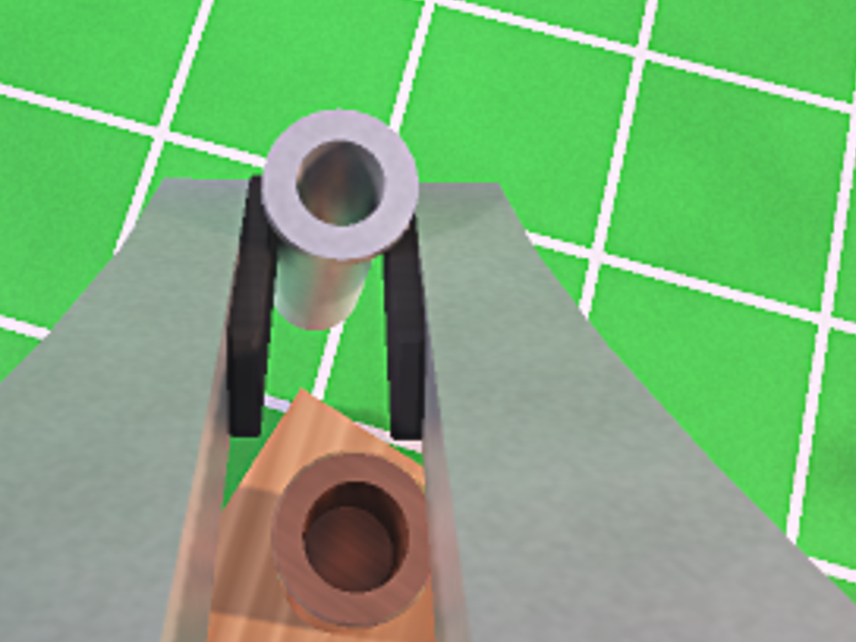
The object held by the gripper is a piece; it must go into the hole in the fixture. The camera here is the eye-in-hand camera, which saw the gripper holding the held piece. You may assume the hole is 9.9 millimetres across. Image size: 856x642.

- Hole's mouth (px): (355,536)
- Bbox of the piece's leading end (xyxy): [270, 243, 359, 330]
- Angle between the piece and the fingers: 42°
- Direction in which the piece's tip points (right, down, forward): [-0.05, 0.38, 0.93]
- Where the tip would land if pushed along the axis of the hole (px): (314,300)
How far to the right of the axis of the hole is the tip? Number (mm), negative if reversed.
-3.8
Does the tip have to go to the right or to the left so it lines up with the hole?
Right
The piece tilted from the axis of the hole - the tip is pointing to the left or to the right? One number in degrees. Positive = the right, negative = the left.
-3
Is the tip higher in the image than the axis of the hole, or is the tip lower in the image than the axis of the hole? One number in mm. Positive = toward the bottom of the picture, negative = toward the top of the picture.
-22.2
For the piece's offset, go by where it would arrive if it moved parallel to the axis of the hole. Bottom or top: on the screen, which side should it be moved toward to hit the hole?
bottom
